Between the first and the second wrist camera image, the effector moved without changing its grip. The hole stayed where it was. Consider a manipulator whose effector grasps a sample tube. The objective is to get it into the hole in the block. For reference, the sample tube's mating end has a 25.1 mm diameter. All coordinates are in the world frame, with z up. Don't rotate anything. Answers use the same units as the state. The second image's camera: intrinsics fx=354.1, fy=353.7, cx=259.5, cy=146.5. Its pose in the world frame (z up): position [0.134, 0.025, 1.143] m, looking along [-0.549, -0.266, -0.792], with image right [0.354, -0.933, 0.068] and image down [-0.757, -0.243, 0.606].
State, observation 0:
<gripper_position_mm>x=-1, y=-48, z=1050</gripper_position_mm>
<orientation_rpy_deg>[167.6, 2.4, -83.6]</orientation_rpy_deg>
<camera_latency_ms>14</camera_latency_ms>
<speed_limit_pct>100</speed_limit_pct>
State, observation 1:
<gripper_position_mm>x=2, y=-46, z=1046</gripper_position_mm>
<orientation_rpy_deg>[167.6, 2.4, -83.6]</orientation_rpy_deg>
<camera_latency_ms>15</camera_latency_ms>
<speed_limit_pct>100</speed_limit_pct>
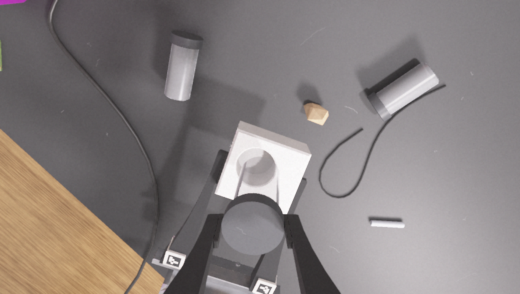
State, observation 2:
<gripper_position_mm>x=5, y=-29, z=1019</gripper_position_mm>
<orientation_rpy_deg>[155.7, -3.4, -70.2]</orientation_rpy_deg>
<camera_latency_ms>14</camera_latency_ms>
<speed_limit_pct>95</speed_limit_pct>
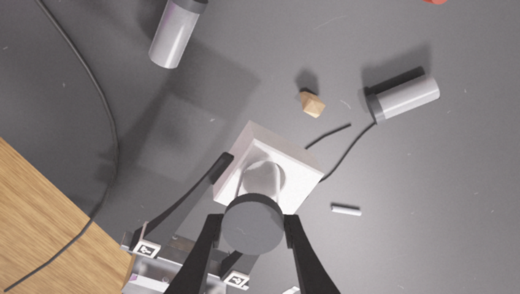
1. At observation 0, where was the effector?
x=-1, y=-48, z=1050
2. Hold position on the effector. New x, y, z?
x=5, y=-29, z=1019
